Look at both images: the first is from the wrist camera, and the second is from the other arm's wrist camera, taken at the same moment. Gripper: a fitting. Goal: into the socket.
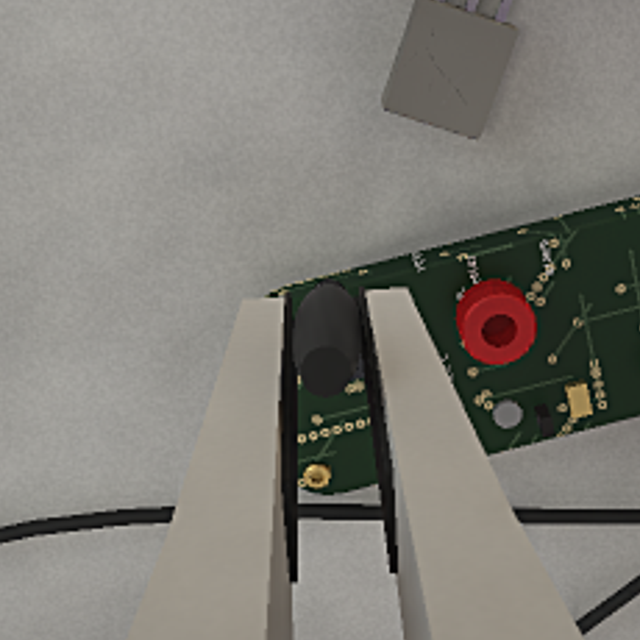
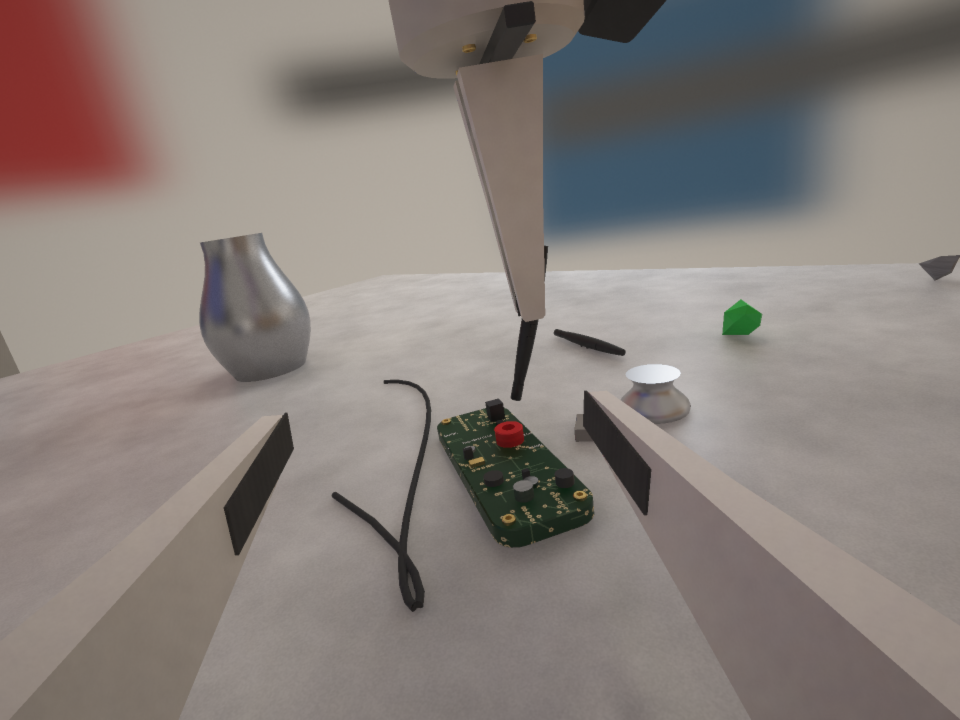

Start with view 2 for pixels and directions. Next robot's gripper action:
Swing the fitting's tail end 17° left and 3° towards the camera, pivoting on its tip. Shift the fitting 5 mm left and 28 mm towards the camera. Then slide it straight in.
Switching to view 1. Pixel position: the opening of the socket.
(499, 330)
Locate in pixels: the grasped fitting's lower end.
(329, 295)
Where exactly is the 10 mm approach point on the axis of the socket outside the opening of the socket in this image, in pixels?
(511, 357)
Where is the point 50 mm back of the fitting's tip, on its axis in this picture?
(327, 336)
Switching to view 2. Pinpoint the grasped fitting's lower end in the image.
(515, 399)
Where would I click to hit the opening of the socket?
(508, 427)
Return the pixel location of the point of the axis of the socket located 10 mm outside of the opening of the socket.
(505, 406)
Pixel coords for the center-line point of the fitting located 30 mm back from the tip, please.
(526, 339)
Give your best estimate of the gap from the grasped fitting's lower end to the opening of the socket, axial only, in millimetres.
1 mm
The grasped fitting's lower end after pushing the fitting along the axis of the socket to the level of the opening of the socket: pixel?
(515, 400)
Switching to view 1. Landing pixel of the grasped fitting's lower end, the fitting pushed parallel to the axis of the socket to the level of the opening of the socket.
(329, 293)
